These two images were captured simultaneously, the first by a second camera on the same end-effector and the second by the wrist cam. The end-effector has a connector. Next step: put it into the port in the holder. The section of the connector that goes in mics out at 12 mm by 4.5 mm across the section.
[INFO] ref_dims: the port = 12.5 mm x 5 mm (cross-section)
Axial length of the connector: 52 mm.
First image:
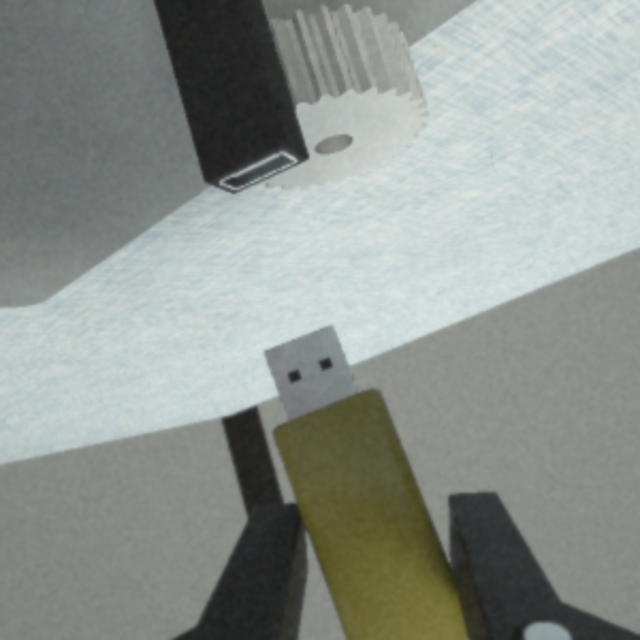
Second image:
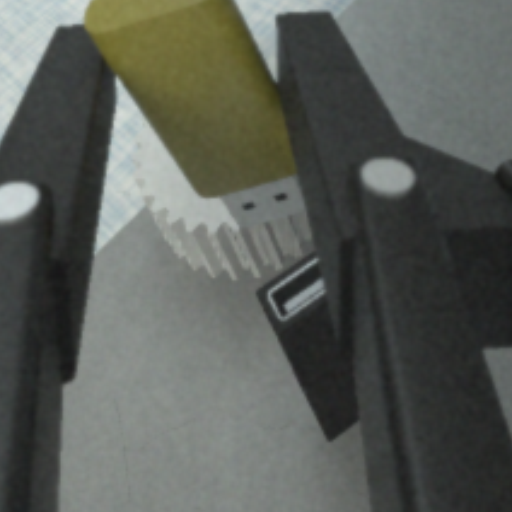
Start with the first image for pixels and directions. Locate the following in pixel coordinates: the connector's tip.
[299, 339]
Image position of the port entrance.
[258, 171]
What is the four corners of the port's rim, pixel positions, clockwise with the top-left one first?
[220, 181], [281, 153], [295, 161], [236, 188]
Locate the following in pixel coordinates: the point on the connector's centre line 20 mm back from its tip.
[343, 455]
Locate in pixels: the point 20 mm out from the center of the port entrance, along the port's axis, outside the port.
[289, 278]
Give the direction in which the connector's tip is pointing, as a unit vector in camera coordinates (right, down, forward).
[-0.37, -0.91, 0.17]
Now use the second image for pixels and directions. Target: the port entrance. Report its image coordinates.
[304, 286]
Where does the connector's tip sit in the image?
[273, 206]
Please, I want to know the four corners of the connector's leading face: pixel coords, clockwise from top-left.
[237, 202], [306, 183], [311, 210], [240, 229]
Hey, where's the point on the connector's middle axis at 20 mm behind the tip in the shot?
[233, 137]
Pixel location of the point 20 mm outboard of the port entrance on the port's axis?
[280, 227]
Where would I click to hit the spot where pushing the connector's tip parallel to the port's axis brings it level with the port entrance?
[312, 301]
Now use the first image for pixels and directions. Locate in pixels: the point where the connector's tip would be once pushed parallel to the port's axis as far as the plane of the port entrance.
[249, 166]
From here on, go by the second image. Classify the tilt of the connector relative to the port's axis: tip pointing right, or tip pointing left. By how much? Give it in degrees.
5° right
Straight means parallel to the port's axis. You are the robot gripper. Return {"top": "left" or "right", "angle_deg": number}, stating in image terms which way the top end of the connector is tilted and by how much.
{"top": "left", "angle_deg": 5}
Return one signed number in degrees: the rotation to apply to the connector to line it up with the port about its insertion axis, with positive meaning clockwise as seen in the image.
-22
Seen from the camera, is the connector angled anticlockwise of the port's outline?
No
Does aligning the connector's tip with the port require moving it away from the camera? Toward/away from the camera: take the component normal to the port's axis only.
yes
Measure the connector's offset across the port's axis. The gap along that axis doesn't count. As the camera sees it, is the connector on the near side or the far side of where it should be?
the near side
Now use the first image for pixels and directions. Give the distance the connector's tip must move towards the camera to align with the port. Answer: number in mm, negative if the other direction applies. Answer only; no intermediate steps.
-3
